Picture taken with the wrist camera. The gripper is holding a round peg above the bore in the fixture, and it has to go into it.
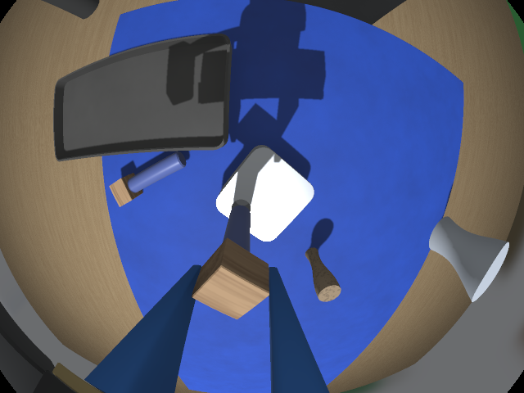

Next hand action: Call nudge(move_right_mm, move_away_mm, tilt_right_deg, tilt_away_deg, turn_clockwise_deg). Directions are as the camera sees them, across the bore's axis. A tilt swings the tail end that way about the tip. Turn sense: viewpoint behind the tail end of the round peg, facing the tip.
nudge(0.0, 0.0, 0, 0, 0)
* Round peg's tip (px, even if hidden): [240, 214]
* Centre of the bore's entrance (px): [241, 208]
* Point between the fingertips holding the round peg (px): [234, 271]
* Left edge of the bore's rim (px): [231, 207]
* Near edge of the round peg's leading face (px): [241, 206]
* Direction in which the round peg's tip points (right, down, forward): [-0.05, -0.32, 0.95]
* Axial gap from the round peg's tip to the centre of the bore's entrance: 12.6 mm
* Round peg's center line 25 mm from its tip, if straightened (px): [238, 228]
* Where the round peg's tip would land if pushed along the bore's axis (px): [241, 208]
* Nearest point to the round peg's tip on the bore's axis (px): [240, 214]
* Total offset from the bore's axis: 0.0 mm
